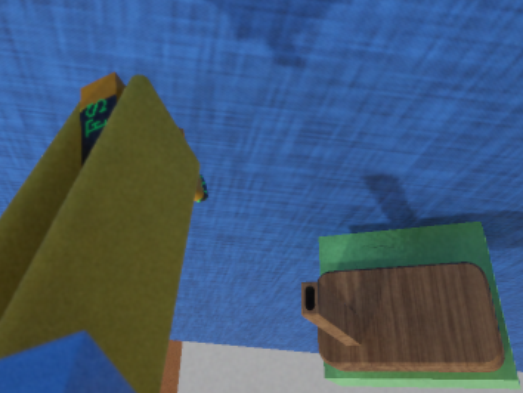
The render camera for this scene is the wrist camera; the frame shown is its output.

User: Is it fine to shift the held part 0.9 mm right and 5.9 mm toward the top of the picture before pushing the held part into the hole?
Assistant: Not yet. That move goes the wrong way. Swing the held part's back end 3 deg toward the top of the picture, pivoting on its tip. Roll it 14 deg clockwise, as seen from its back end. Move the held part 0.9 mm right and 5.9 mm toward the bottom of the picture. Then push it straight in.
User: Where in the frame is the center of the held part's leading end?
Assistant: (203, 191)
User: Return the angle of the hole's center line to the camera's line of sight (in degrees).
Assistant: 23 deg
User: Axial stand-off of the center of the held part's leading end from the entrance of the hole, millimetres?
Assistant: 60.7 mm
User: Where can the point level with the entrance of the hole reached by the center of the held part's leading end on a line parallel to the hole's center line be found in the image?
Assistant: (304, 276)
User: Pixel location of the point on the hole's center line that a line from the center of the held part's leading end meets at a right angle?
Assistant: (206, 219)
